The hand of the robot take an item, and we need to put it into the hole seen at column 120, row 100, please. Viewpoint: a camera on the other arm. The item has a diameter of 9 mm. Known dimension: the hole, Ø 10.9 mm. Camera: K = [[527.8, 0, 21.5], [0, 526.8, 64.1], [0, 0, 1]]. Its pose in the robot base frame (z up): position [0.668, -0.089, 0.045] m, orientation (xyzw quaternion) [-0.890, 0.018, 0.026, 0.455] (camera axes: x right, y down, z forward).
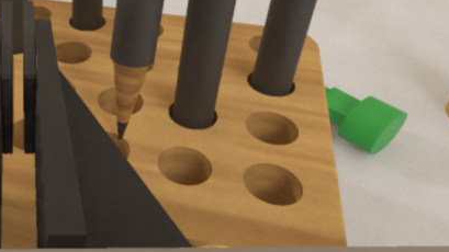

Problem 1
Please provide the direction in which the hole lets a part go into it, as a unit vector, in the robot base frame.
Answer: [0.00, 0.00, -1.00]
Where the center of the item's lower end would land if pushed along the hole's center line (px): [120, 139]
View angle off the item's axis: 56.6°

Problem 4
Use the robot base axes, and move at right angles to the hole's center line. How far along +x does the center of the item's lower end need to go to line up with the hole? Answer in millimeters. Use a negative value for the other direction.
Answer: +2.1
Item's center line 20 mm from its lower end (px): [132, 56]
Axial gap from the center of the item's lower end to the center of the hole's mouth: 0.2 mm

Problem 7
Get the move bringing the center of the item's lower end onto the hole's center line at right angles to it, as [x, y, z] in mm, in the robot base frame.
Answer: [2.1, 13.0, 0.0]

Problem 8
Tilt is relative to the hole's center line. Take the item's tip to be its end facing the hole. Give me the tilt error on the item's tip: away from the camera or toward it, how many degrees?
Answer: Toward the camera, 10.2°
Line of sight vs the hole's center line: 50.3°
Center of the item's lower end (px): [120, 138]

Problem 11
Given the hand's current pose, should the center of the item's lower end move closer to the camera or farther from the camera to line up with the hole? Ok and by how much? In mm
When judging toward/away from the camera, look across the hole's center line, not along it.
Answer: 13.2 mm farther

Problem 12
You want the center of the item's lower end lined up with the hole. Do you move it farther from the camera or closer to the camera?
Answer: Farther
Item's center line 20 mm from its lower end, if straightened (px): [124, 64]

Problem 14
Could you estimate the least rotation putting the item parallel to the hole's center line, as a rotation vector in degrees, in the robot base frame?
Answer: [9, -6, 0]
